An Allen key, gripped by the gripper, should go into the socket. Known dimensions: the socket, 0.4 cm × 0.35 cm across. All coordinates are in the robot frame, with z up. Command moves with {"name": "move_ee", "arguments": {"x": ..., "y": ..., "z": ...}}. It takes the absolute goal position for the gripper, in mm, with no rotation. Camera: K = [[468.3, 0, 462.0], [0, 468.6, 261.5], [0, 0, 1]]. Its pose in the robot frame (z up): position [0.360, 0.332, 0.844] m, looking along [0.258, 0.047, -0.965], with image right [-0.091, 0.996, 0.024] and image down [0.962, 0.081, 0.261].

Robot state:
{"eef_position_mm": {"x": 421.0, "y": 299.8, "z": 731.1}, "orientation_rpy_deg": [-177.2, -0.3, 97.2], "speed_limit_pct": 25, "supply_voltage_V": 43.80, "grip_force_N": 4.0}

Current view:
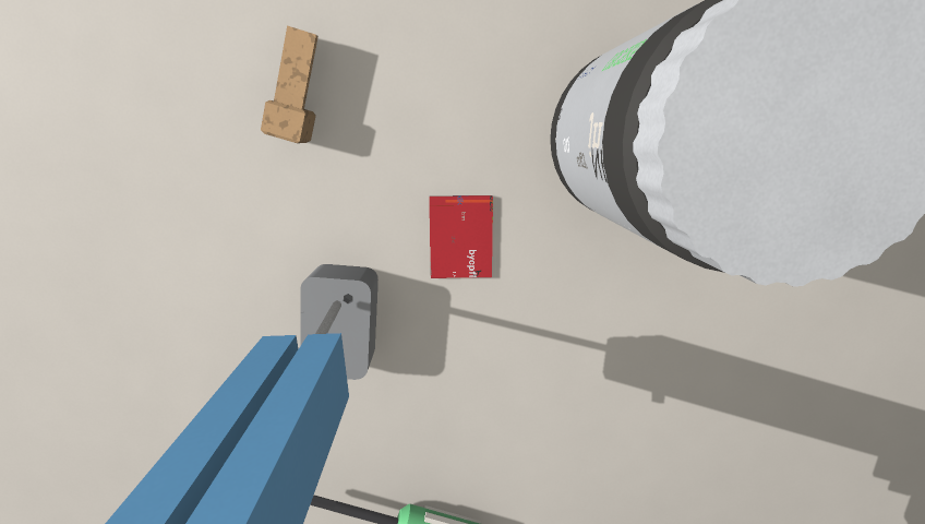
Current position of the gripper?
{"x": 421.0, "y": 299.8, "z": 731.1}

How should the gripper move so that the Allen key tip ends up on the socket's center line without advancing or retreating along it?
{"name": "move_ee", "arguments": {"x": 420.3, "y": 302.6, "z": 731.1}}

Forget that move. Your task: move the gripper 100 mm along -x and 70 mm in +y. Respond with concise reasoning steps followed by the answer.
Now at {"x": 421.0, "y": 299.8, "z": 731.1}
Move by {"x": -100.0, "y": 70.0, "z": 0.0}
x: 421.0 - 100.0 = 321.0
y: 299.8 + 70.0 = 369.8
z: 731.1 + 0.0 = 731.1
Answer: {"name": "move_ee", "arguments": {"x": 321.0, "y": 369.8, "z": 731.1}}
